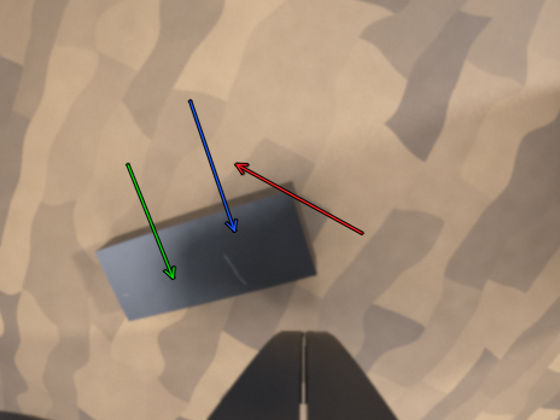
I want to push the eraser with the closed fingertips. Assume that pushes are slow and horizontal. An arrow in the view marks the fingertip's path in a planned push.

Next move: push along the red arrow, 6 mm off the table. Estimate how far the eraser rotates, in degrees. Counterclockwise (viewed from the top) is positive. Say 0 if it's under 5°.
33

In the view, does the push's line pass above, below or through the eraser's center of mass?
Above it

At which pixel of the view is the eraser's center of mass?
(204, 254)

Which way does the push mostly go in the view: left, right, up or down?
left

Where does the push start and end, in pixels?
From (362, 233) to (236, 164)
